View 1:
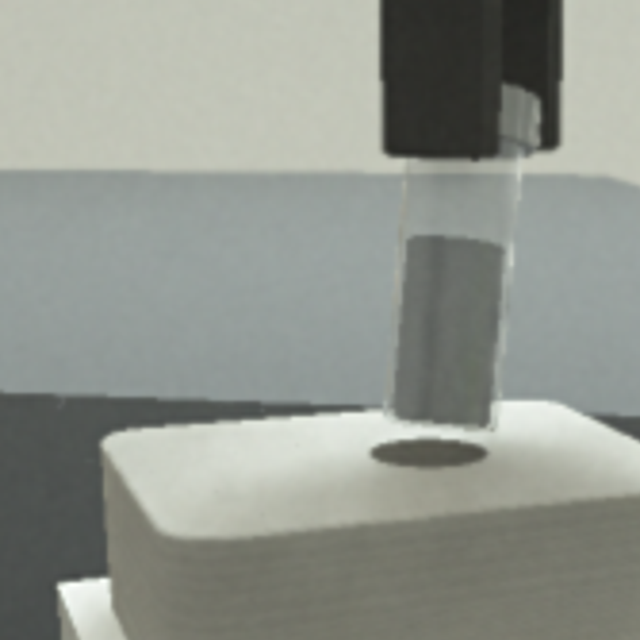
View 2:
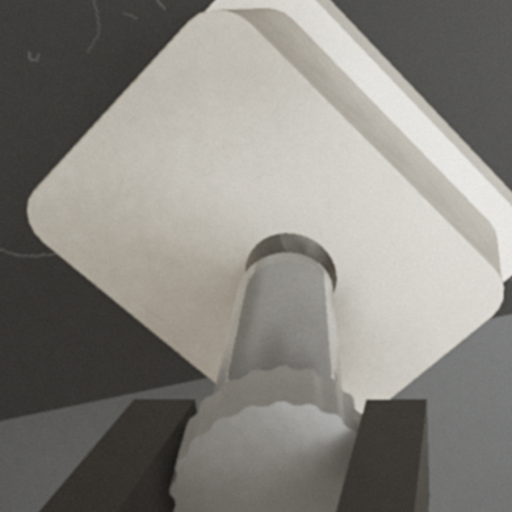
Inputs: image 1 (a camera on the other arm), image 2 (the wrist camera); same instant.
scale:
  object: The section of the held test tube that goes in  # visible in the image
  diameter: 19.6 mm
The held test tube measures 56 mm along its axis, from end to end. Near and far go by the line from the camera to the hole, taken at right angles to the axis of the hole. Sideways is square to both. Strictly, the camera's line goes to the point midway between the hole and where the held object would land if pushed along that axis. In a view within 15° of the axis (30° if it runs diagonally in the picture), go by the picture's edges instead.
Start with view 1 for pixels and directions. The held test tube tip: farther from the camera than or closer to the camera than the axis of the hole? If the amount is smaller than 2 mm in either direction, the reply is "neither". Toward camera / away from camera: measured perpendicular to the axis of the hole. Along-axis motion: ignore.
neither
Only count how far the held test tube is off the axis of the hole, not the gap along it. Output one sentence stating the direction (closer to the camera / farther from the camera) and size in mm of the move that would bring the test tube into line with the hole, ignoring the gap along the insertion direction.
Move it 1 mm farther from the camera.
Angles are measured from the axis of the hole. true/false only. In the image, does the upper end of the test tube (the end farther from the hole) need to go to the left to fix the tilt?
true
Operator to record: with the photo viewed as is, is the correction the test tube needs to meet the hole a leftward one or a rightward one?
Leftward
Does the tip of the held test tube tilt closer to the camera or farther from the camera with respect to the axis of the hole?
Closer
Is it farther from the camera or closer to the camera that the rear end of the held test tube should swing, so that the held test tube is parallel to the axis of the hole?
Closer
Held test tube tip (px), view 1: (440, 427)
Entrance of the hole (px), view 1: (428, 452)
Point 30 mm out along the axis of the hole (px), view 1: (428, 274)
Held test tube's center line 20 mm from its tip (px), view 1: (450, 309)
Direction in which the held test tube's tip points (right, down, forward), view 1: [-0.09, 1.00, 0.01]
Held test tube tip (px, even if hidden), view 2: (286, 293)
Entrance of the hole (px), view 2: (291, 275)
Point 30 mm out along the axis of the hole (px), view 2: (241, 351)
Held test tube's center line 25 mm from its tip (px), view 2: (282, 355)
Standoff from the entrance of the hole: 4 mm
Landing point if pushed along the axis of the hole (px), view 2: (292, 283)
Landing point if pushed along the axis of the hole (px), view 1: (440, 453)
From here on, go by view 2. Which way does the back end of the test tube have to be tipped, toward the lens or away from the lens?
Away from the lens
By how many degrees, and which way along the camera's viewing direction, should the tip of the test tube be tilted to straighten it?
9.1° toward the camera
